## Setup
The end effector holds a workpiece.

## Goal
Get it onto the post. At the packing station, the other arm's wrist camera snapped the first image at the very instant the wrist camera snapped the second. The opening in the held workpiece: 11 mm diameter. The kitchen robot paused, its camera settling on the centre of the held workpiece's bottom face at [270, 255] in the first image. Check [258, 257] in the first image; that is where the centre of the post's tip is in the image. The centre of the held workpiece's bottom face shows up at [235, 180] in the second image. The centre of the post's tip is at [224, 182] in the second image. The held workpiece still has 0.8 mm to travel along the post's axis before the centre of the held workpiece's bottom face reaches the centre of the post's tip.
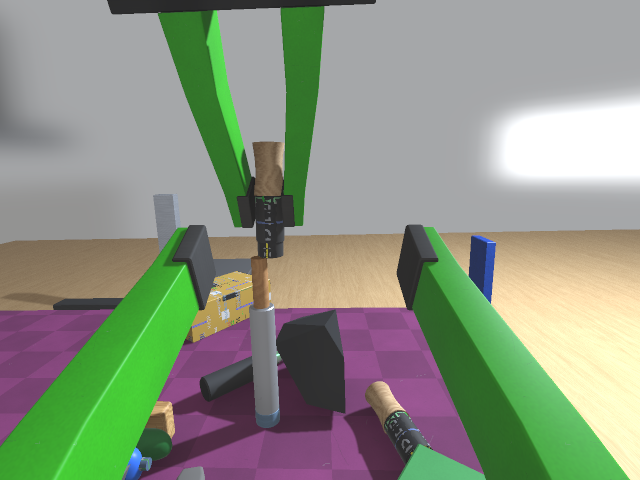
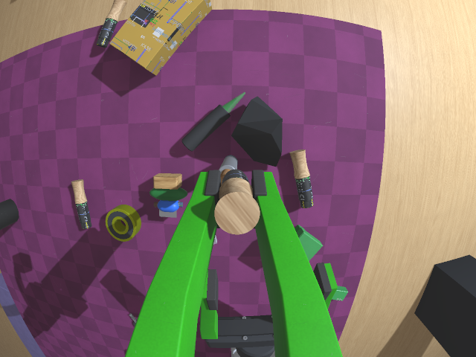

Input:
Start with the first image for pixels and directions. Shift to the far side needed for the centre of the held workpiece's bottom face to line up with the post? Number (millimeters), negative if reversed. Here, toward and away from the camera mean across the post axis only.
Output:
-0.7
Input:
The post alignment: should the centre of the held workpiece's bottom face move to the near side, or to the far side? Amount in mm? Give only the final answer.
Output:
Near side, 0.7 mm
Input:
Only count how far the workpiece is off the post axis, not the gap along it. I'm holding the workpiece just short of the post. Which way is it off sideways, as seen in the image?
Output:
Right.
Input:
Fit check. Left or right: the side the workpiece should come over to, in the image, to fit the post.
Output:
Left
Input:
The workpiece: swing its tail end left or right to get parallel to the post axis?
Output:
Left
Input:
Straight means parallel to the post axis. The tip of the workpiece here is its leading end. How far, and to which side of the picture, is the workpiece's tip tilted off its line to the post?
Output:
2° to the left
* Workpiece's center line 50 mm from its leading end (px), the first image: [269, 175]
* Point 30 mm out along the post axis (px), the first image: [256, 210]
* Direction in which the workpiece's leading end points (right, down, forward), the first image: [0.00, 0.98, 0.19]
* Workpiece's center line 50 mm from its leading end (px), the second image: [236, 200]
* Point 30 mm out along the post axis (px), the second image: [221, 193]
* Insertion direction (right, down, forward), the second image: [0.00, -0.20, 0.98]
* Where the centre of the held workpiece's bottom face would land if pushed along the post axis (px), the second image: [235, 180]
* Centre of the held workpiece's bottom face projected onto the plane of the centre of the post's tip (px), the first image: [270, 256]
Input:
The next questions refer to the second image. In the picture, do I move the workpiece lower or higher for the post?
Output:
Move it lower in the picture.
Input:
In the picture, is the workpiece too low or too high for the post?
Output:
It's too high in the picture.
